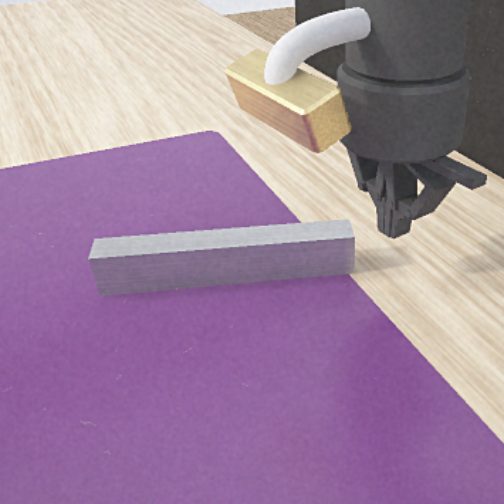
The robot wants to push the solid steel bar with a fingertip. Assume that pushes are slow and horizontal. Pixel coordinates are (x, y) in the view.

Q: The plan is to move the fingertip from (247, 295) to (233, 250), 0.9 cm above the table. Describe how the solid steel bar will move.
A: It slides, and turns counterclockwise by about 30° (seen from above).
